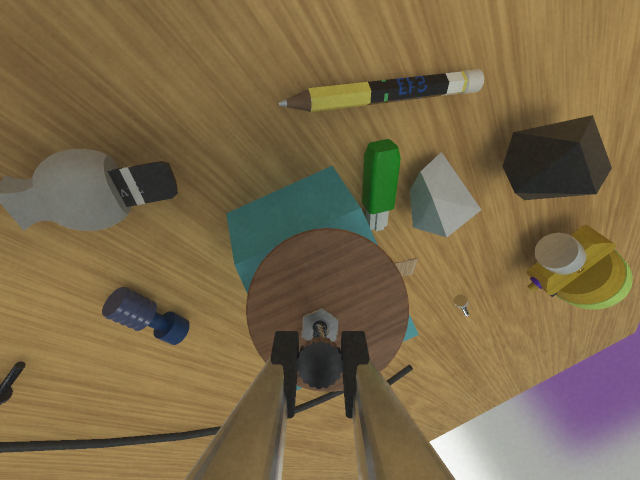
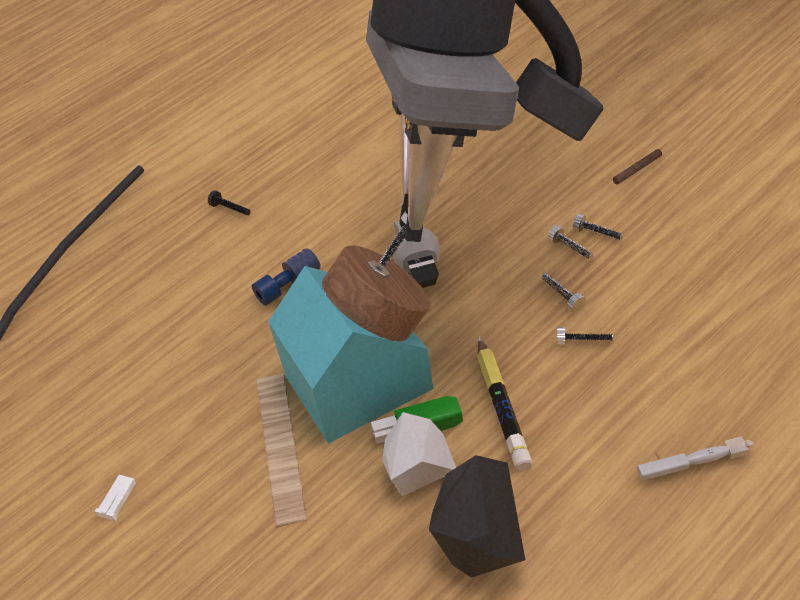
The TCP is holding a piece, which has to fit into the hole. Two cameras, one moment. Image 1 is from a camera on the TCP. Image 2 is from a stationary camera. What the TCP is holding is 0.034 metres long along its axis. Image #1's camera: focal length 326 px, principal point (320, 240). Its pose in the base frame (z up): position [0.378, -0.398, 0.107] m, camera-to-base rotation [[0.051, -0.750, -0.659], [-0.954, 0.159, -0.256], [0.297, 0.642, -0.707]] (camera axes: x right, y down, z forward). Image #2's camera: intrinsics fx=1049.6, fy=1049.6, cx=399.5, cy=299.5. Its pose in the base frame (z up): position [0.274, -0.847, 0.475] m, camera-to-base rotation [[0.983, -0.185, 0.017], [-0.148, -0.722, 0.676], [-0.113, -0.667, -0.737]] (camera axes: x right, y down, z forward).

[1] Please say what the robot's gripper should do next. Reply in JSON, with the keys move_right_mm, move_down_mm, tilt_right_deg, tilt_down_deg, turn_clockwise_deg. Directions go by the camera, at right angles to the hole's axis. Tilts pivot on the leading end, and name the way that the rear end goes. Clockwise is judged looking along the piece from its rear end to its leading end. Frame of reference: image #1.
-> {"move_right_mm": 0.0, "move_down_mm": 0.0, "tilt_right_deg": 0, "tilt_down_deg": 0, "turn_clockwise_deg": 0}

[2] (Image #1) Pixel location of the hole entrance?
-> (319, 328)

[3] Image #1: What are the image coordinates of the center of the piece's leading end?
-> (319, 330)

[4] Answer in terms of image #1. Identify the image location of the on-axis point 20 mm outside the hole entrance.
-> (319, 345)

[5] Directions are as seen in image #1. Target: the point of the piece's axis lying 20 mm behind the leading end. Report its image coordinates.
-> (319, 348)

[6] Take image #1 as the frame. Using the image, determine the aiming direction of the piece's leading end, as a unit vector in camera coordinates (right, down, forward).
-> [0.00, 0.02, 1.00]

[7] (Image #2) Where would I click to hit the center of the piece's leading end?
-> (381, 263)

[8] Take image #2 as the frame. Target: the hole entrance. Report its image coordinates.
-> (379, 267)

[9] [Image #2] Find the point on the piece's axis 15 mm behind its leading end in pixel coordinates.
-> (396, 243)

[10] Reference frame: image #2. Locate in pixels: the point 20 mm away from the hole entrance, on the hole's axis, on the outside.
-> (398, 240)

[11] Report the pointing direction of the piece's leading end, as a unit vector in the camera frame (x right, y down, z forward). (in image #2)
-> [-0.55, 0.77, 0.33]

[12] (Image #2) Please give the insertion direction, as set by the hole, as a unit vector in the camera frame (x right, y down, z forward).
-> [-0.55, 0.77, 0.33]

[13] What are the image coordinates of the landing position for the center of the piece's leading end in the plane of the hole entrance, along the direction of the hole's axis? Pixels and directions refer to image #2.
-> (379, 267)

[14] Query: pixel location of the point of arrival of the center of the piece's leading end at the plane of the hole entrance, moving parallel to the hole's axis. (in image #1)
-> (319, 328)
